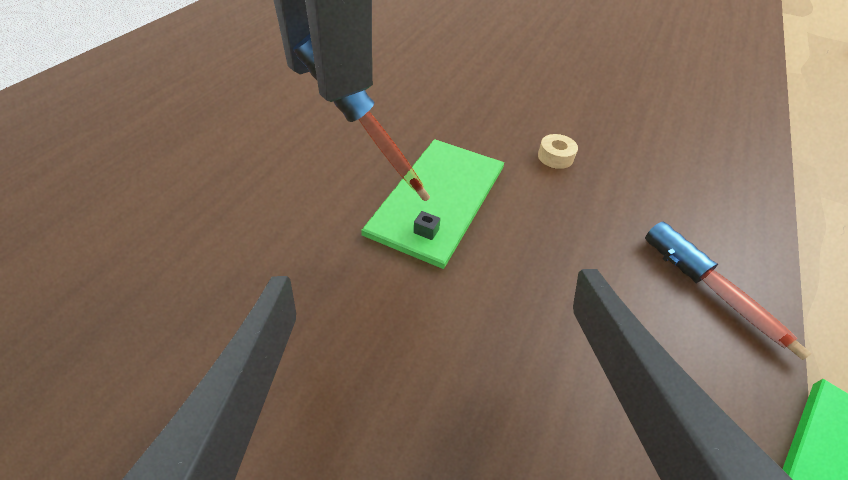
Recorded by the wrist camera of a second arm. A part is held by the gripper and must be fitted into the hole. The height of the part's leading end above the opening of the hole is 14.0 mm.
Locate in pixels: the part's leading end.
(426,198)
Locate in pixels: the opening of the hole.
(427,219)
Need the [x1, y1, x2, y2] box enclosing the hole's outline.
[421, 215, 432, 222]
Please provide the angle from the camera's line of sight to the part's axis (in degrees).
60
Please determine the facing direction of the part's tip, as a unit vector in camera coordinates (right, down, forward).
[0.52, 0.63, 0.57]
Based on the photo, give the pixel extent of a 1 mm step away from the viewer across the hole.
1.8
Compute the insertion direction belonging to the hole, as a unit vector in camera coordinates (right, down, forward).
[-0.04, 0.65, 0.76]
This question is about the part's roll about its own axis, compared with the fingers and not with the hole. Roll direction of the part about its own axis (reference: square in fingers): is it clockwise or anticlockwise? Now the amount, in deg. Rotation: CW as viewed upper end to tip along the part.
Can't tell exactly from this view: somewhere between 1° clockwise and 31° anticlockwise. A closer look or another angle would help.
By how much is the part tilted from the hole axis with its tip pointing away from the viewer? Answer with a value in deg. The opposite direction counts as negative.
-5
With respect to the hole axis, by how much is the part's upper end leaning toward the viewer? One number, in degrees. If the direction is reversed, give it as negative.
-5
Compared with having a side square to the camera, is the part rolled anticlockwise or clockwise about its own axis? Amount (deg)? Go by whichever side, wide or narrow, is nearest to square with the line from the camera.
Unclear from this view: probably between 7° anticlockwise and 38° anticlockwise. I'd look again from closer, or from another side.
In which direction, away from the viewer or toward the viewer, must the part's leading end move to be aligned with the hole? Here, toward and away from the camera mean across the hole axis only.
Away
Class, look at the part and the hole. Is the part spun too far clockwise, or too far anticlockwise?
clockwise
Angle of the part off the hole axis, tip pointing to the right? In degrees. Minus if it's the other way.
+35
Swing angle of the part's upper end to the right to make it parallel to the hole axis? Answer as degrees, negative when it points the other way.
+35
